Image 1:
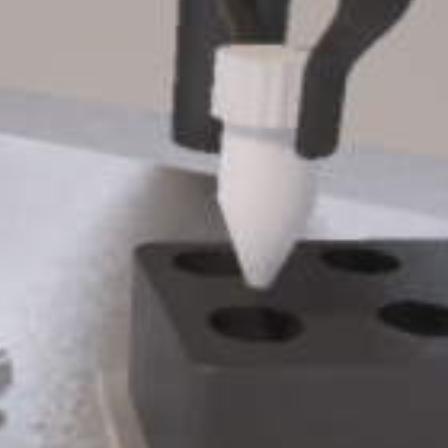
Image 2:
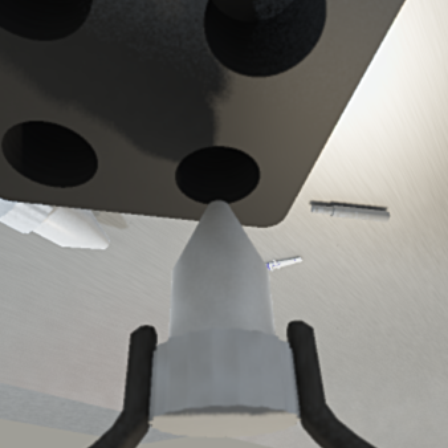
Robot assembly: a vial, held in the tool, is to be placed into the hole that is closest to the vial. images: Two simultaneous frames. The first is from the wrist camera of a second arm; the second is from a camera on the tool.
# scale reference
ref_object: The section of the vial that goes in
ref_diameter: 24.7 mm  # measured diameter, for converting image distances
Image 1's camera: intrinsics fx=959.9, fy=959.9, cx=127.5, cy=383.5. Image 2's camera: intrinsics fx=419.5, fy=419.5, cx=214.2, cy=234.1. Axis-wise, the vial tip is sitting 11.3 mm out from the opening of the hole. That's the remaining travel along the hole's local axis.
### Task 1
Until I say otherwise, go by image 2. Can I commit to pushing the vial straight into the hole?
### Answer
Yes. It's lined up and straight, so guide it straight in.
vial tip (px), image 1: (258, 283)
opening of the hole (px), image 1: (255, 323)
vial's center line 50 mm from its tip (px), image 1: (278, 85)
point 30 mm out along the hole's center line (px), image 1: (267, 213)
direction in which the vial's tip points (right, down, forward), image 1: [-0.03, 0.90, 0.44]
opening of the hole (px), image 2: (217, 177)
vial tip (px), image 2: (218, 207)
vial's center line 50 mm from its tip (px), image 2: (223, 387)
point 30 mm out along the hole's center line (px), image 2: (220, 263)
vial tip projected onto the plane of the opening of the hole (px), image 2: (217, 178)
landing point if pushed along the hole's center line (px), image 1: (254, 323)
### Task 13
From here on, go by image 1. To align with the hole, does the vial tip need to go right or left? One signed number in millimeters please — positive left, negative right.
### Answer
-0.3
